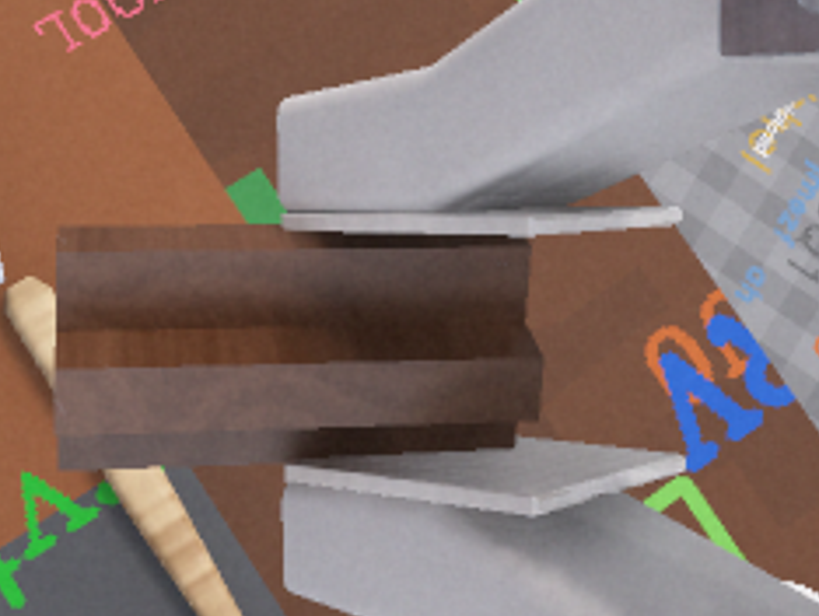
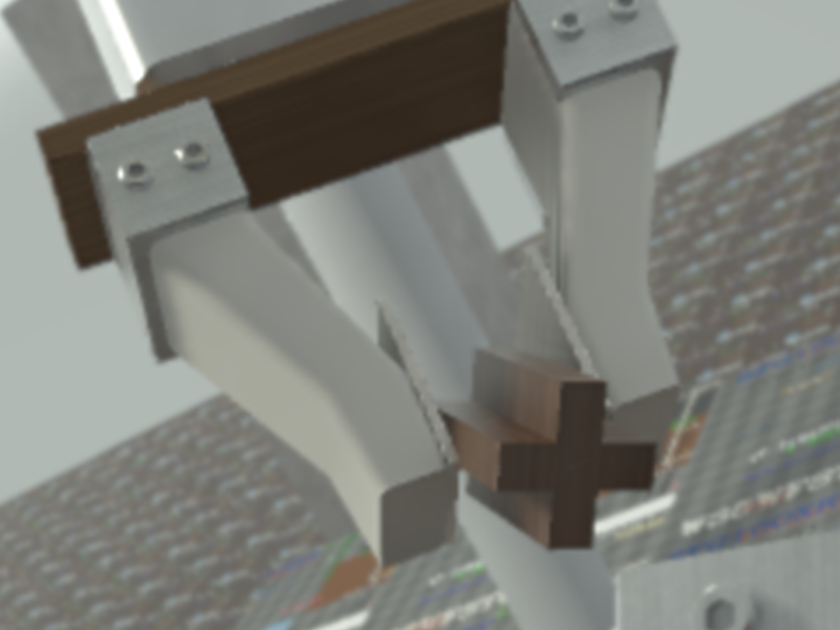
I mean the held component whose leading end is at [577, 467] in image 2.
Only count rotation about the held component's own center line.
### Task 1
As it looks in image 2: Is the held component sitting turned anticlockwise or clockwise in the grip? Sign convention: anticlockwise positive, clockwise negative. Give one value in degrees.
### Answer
-19

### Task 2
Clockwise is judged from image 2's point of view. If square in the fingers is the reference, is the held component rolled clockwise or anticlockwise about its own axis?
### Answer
clockwise

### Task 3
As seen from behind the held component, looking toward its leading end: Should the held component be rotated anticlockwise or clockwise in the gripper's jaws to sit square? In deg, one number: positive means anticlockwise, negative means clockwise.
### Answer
-19

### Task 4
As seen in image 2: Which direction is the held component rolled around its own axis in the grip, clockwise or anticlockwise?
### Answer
clockwise
